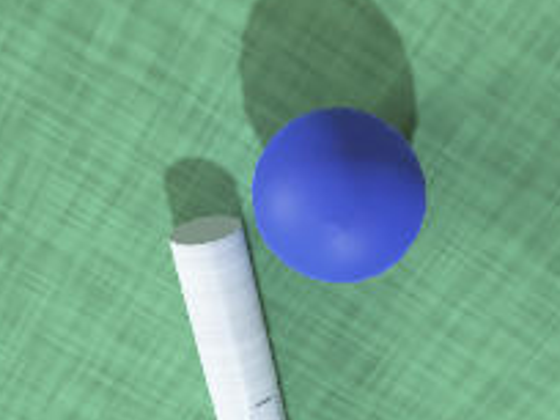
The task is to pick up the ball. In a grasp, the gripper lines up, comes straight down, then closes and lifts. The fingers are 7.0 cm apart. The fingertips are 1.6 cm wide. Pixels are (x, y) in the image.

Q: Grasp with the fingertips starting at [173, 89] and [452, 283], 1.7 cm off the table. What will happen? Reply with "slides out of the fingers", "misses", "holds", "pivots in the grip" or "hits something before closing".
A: holds
